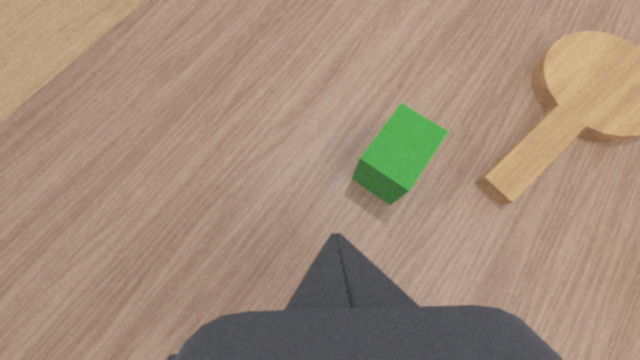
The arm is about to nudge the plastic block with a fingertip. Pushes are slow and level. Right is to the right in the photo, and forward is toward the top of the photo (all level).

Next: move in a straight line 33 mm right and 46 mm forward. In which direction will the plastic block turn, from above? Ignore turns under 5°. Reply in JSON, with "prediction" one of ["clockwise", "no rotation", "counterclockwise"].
{"prediction": "no rotation"}

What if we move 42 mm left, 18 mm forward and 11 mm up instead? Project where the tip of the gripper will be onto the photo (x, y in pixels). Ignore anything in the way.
[265, 210]

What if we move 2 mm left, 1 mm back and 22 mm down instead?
[331, 246]

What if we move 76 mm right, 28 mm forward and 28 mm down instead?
[435, 206]

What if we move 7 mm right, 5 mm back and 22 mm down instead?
[343, 251]

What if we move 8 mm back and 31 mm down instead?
[332, 255]

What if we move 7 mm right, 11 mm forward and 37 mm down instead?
[341, 230]
